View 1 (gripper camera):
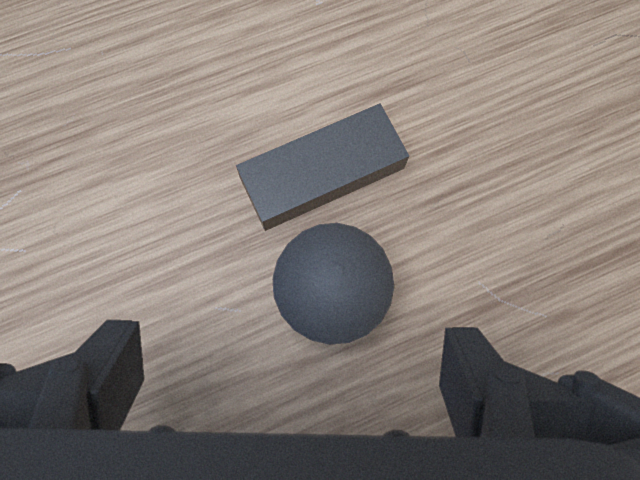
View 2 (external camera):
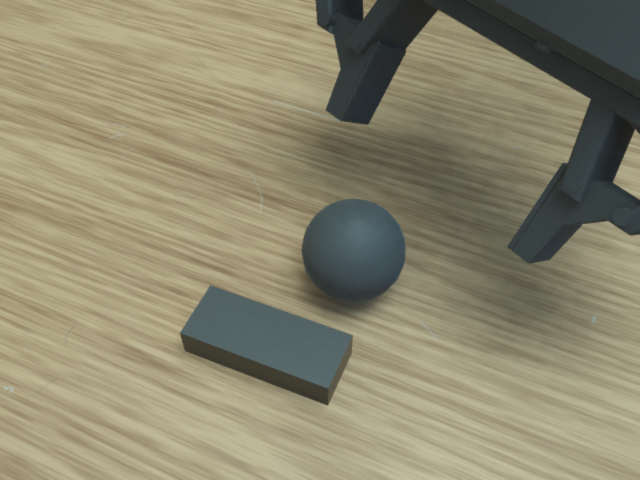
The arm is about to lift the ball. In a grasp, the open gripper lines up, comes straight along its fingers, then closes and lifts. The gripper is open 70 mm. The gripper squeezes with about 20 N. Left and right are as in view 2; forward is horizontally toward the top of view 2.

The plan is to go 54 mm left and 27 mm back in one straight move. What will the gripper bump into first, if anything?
Nothing
